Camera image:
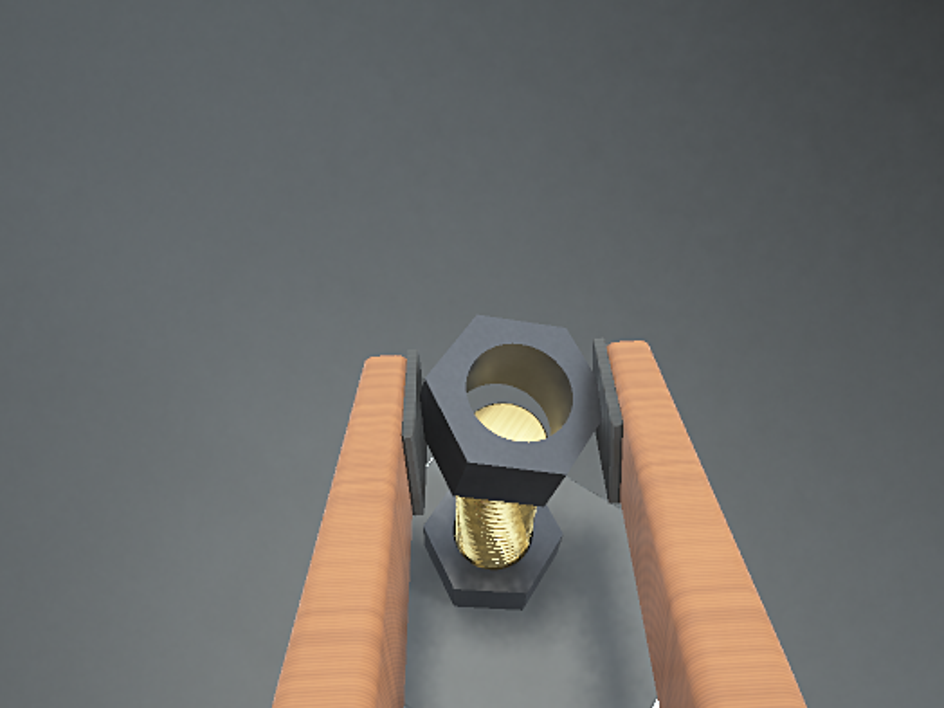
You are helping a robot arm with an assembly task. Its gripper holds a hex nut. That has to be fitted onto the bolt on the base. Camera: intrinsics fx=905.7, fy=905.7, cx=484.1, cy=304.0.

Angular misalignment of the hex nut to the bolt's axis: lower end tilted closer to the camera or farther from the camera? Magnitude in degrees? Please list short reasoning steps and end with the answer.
Lower end at (501, 428)
10 mm back along its center line: (514, 401)
If it were straight, that would be at (504, 401)
The difference has a component of 1.6 px farther from the camera
At about 5.7 px/mm, that's 1.6 / 5.7 = 0.3 mm
Its upper end leans asin(0.3 / 10) = 2° that way, so its lower end points closer to the camera
=> Closer, 2 degrees
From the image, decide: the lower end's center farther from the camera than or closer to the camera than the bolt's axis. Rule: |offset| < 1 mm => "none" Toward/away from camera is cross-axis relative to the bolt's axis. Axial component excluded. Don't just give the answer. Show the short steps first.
Lower end at (501, 428), bolt at (503, 442)
Gap along the axis ≈ 4.3 mm
Pushed straight on, it lands at (500, 439)
Its miss has a component of 2.1 px farther from the camera
Scale that way ≈ 5.41 px/mm
Offset = 2.1 / 5.41 = 0.4 mm
=> none
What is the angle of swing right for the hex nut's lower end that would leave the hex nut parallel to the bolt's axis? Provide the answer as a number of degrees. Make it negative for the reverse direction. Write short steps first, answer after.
Lower end at (501, 428)
10 mm back along its center line: (514, 401)
If it were straight, that would be at (504, 401)
The difference has a component of 10.4 px right
At about 6.37 px/mm, that's 10.4 / 6.37 = 1.6 mm
Its upper end leans asin(1.6 / 10) = 9° that way, so its lower end points left
=> +9
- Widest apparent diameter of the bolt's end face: 85 px
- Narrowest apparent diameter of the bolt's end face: 78 px
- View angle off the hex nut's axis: 28 degrees
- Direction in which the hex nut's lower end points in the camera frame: [-0.20, 0.54, 0.82]
